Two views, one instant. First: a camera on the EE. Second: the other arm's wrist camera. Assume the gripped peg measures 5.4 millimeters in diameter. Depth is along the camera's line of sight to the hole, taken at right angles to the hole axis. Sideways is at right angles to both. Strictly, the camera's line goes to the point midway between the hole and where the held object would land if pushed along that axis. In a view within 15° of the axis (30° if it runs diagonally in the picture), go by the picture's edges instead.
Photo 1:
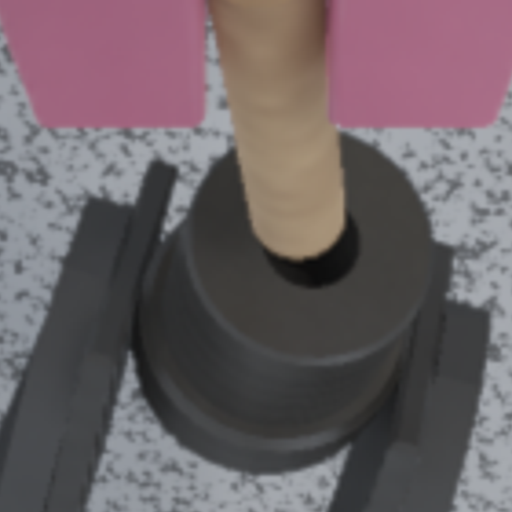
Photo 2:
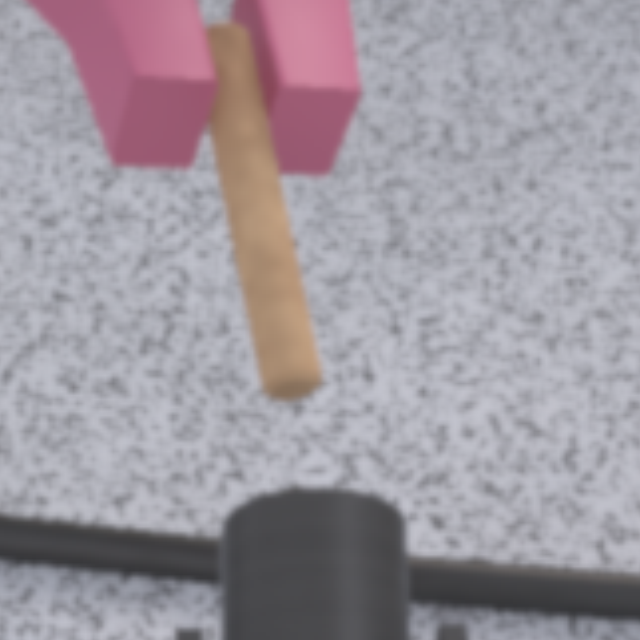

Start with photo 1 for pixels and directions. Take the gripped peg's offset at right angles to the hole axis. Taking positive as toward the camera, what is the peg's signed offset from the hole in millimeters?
+3.2 mm
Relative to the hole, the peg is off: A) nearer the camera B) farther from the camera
A
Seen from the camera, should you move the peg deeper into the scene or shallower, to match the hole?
Deeper
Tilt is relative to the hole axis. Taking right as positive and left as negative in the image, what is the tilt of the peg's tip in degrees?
10°
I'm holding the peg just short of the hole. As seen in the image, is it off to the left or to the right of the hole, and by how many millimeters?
To the left, 1.3 mm
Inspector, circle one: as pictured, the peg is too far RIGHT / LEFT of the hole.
Left
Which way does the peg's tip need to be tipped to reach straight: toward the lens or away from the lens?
Toward the lens, by 5°.
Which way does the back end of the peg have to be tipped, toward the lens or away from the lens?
Away from the lens
